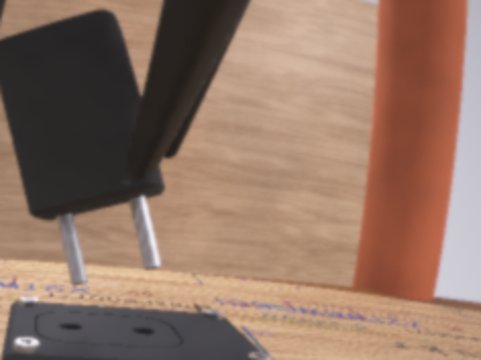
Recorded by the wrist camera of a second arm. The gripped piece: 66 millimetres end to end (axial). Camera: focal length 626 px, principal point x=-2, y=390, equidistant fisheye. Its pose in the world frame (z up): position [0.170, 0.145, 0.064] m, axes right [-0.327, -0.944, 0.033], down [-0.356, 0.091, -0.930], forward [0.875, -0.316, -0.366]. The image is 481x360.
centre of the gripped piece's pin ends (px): x=116, y=276
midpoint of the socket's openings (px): x=107, y=328
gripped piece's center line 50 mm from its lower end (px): x=70, y=89
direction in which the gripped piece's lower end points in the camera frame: [0.22, 0.97, 0.13]
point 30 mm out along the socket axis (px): x=116, y=211
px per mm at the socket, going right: 3.9

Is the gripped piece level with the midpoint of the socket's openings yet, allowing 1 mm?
no
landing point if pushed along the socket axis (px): x=111, y=328

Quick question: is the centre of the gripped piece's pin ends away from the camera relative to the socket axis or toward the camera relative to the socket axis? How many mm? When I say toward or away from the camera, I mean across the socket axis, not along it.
0 mm

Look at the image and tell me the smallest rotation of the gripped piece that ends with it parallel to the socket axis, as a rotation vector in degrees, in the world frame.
[9, -18, 0]

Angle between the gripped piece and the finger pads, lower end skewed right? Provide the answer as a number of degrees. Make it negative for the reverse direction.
35

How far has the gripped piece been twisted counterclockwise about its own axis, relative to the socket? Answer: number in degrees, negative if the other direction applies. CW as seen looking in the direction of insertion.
-15

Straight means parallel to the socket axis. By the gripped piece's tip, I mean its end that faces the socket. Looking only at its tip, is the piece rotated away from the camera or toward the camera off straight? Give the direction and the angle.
Toward the camera, 11°

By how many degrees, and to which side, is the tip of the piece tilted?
17° to the right

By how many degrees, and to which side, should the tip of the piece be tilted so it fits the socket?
17° to the left

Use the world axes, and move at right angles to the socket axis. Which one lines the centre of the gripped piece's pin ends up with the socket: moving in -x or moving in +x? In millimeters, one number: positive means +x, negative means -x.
1

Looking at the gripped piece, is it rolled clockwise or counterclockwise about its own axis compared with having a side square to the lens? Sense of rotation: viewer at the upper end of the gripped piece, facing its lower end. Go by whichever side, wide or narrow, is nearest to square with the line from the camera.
clockwise

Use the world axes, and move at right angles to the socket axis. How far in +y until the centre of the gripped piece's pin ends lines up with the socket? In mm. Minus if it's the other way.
1

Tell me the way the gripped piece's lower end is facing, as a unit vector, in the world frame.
[-0.30, -0.16, -0.94]
